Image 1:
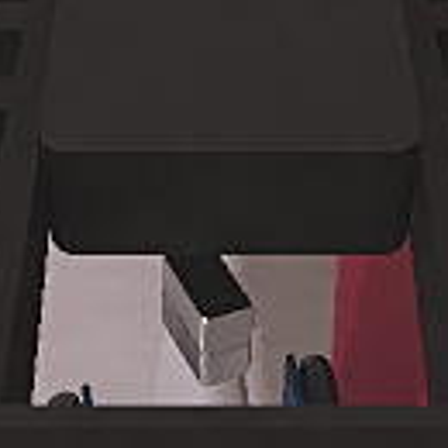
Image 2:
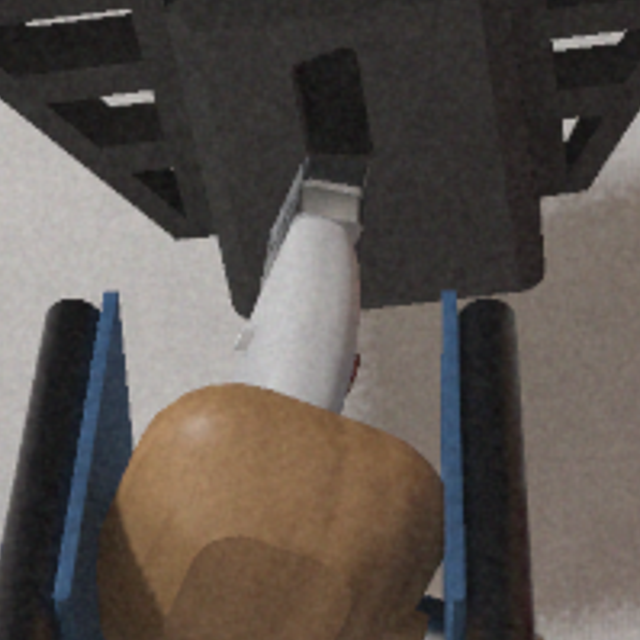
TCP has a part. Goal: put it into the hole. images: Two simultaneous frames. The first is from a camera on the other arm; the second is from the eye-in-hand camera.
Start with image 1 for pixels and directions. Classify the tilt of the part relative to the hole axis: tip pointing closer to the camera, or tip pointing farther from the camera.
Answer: Farther
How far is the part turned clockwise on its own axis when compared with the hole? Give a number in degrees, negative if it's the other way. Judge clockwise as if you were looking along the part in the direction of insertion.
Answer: +31
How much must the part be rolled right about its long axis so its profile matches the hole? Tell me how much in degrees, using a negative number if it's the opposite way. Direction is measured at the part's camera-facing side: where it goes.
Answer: -31
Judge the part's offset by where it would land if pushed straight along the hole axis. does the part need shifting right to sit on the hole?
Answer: yes
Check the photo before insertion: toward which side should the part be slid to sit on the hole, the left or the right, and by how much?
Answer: The right, 0.7 mm
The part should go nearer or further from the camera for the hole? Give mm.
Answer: Further, 0.7 mm.
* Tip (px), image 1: x=204, y=275
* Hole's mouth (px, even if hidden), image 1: x=211, y=155
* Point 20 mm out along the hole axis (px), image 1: x=211, y=283
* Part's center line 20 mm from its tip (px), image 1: x=201, y=395
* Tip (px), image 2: x=316, y=205
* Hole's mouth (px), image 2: x=334, y=107
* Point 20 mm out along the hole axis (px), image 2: x=325, y=226
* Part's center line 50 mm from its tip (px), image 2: x=263, y=574
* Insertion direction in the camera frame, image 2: [0.01, -0.56, 0.83]
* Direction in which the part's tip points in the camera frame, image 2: [0.04, -0.52, 0.85]
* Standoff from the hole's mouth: 17.6 mm
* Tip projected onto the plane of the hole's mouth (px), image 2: x=324, y=102
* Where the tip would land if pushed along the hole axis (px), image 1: x=203, y=162
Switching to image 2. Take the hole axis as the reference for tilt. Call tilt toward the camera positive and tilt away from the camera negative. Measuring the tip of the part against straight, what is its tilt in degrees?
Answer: -3°
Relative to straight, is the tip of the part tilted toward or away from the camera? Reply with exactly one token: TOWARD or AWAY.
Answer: AWAY
